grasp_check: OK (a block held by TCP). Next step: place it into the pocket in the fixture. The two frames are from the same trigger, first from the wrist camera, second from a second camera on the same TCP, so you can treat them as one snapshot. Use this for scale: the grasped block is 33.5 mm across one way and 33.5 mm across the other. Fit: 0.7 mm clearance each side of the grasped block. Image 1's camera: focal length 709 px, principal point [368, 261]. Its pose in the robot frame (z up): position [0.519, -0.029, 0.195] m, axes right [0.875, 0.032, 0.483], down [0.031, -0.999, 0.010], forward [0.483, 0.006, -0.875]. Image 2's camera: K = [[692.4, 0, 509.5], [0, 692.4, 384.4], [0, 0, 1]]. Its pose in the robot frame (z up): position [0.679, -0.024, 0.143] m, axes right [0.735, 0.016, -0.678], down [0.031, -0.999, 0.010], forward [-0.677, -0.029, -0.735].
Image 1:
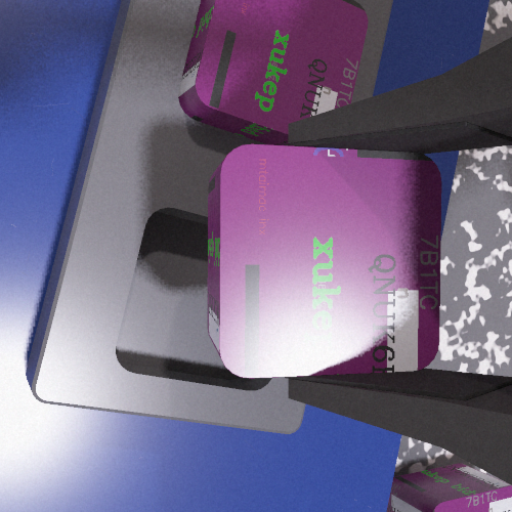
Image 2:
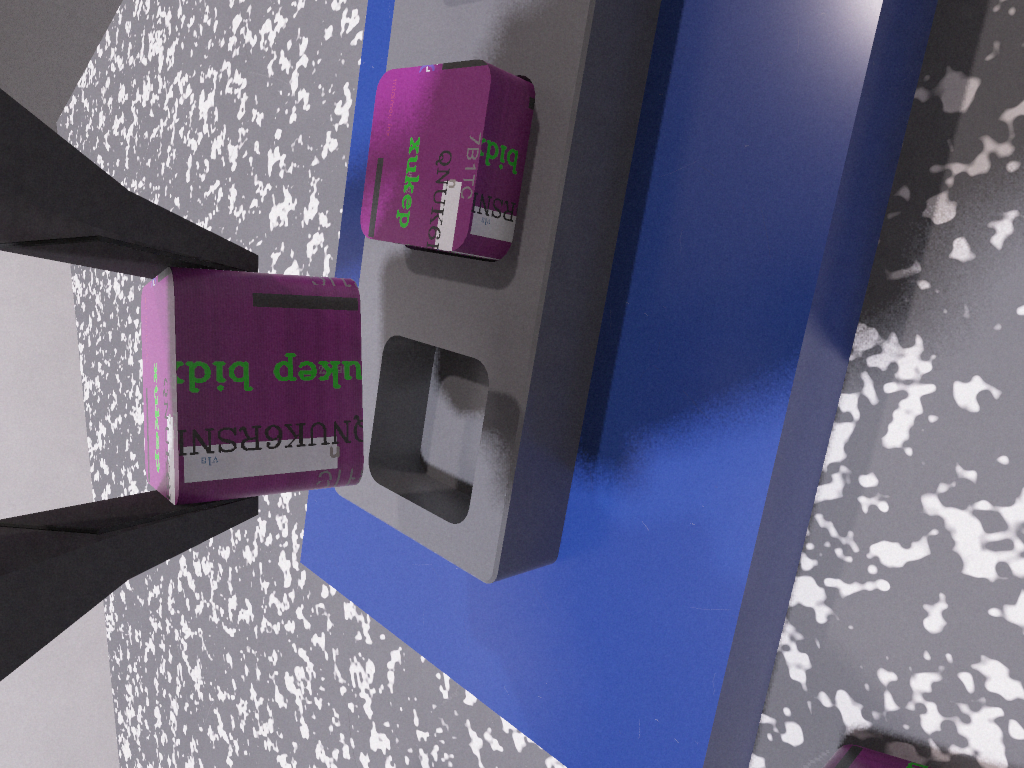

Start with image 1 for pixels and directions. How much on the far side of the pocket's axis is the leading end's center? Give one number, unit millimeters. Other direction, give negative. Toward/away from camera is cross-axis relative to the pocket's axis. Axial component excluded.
7
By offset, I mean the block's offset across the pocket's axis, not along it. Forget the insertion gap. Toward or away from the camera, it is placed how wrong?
Too far away from the camera
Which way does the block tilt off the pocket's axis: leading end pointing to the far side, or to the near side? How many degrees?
12° to the far side
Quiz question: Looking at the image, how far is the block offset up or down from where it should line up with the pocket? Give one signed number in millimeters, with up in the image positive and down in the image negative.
+10 mm
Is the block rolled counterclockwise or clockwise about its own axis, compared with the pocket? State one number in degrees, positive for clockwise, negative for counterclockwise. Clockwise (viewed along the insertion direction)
-13
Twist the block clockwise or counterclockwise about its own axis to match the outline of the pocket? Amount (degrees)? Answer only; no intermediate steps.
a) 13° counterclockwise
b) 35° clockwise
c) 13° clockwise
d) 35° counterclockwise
c
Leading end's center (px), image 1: [300, 258]
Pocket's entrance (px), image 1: [212, 302]
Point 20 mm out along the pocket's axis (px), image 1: [243, 308]
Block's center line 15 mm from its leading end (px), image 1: [318, 260]
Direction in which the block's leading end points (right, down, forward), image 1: [-0.28, -0.02, 0.96]
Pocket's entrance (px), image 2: [423, 425]
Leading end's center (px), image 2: [324, 382]
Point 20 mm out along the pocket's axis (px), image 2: [344, 431]
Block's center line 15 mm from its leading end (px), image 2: [236, 384]
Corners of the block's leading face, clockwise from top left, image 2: [292, 296], [360, 275], [364, 488], [296, 466]
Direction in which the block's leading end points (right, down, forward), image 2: [0.82, -0.02, 0.57]
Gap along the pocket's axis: 29 mm
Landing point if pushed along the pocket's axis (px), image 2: [447, 381]
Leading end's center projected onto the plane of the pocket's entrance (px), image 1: [248, 257]
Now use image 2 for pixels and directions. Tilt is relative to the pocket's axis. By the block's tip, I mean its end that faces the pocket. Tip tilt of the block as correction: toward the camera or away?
As correction, the tip should be tilted 13° away from the camera.
